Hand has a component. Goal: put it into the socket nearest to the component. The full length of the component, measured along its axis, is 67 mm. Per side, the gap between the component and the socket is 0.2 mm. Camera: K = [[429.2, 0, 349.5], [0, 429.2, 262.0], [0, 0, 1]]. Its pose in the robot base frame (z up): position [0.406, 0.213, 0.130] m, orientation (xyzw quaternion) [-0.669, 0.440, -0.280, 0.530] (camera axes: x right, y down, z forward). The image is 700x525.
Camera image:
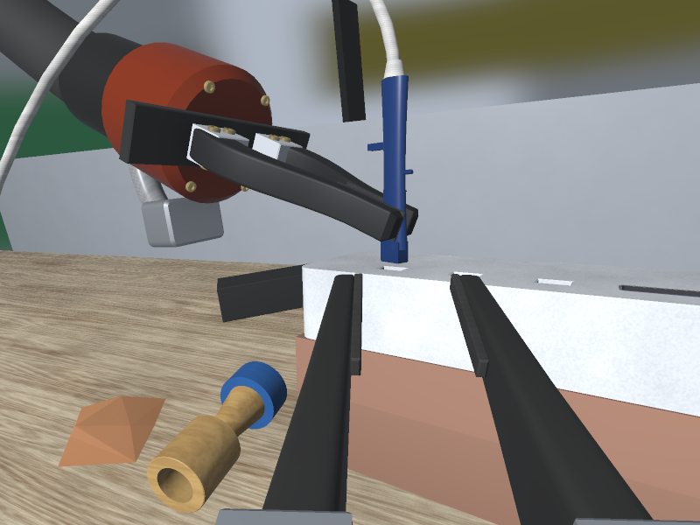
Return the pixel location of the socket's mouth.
[391, 268]

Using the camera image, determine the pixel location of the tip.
[394, 261]

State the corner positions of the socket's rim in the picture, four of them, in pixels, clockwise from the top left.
[376, 268], [384, 266], [406, 267], [400, 270]

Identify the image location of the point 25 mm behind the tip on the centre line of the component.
[394, 196]

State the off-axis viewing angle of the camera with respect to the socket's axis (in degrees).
80

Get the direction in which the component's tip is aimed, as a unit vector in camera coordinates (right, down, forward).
[0.02, 0.99, 0.16]

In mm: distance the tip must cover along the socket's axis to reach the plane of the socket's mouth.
2 mm

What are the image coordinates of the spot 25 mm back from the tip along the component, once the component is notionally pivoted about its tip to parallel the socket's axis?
[394, 196]

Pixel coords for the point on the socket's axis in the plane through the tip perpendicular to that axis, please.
[391, 263]

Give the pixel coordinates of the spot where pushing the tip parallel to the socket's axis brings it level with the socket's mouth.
[394, 266]

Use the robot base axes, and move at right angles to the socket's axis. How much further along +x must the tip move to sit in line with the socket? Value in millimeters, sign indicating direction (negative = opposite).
-4

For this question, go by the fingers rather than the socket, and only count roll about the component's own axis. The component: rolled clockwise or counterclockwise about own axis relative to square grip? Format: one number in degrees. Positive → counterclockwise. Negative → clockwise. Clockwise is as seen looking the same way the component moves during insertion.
-17

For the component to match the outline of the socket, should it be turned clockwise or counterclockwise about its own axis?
counterclockwise

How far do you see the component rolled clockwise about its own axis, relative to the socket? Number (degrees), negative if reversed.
18

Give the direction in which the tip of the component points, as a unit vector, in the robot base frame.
[-0.15, 0.01, -0.99]

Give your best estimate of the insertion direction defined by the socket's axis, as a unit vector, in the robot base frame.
[-0.15, 0.01, -0.99]

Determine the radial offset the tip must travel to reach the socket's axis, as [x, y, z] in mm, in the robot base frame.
[-4.1, -0.7, 0.6]

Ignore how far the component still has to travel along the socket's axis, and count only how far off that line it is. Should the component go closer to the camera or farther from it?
Closer

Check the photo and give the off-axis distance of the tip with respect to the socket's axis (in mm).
4
